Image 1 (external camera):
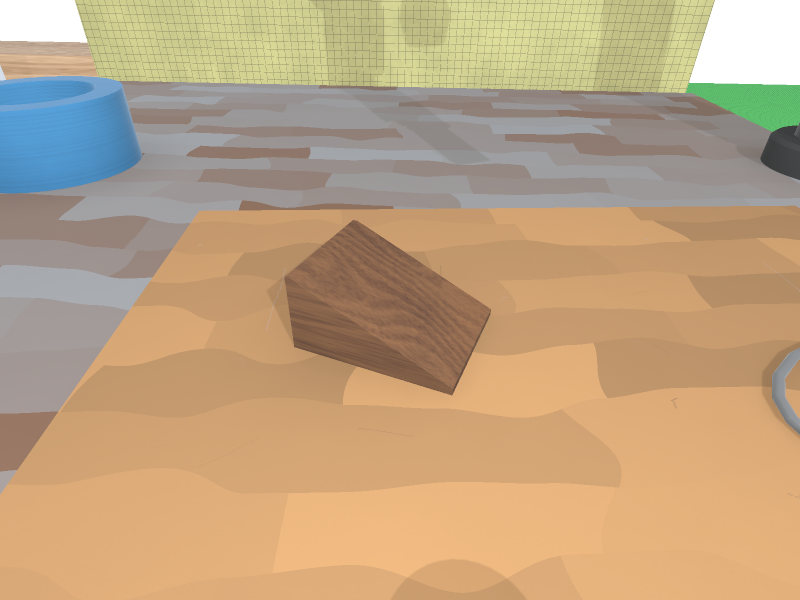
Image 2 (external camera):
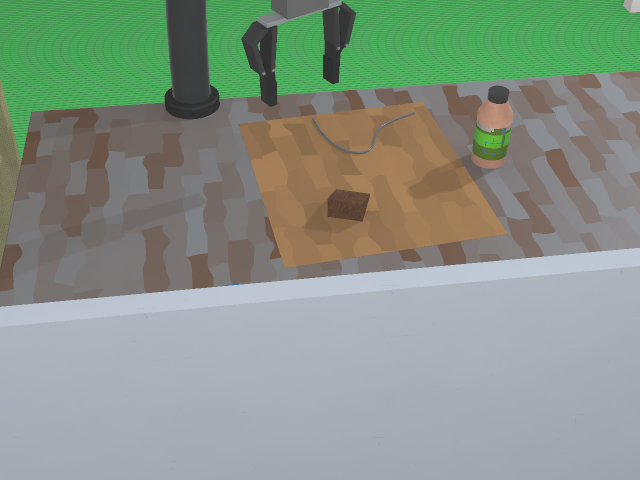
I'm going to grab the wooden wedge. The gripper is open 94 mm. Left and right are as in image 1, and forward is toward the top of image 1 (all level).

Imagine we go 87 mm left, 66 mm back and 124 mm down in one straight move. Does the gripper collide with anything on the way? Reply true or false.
true
